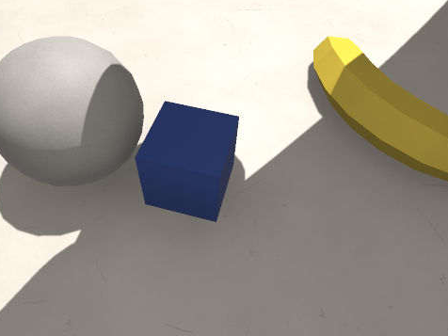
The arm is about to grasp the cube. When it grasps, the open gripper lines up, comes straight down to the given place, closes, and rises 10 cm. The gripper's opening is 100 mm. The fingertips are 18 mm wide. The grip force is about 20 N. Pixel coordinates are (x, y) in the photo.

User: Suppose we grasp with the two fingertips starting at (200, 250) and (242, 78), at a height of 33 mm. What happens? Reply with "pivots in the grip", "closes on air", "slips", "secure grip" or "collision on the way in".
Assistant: secure grip
